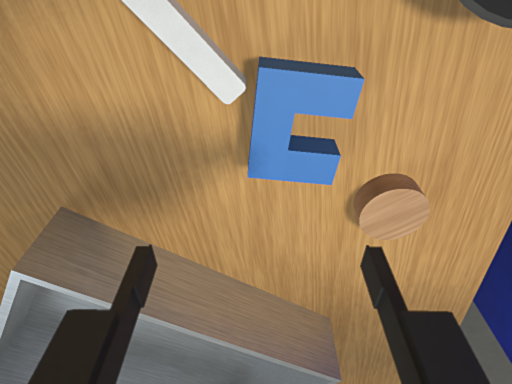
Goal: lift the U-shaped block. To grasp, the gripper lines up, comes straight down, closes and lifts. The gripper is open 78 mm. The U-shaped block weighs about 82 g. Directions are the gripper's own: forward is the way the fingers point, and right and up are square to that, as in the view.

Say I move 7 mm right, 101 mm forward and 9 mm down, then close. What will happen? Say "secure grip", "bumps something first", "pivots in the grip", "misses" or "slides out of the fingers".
misses
